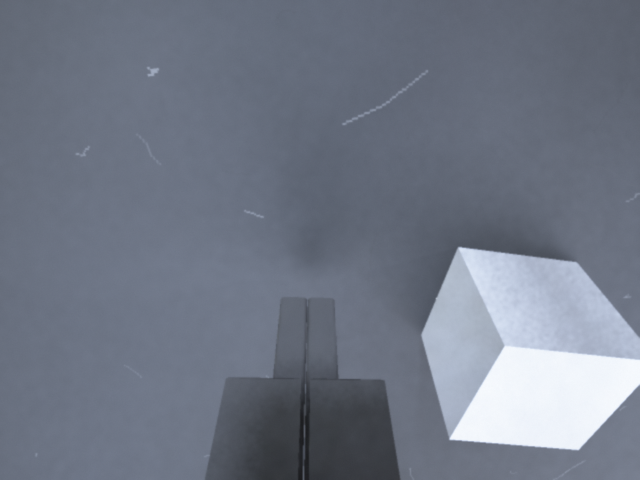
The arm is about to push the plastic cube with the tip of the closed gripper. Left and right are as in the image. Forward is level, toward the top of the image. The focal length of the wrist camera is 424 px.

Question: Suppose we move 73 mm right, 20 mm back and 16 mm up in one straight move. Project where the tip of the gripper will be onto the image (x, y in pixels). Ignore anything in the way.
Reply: [534, 388]

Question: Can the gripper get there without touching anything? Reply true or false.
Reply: false

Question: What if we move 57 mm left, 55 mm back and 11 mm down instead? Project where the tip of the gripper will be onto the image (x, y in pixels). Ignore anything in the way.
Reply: [172, 388]

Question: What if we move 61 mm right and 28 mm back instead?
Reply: [476, 365]
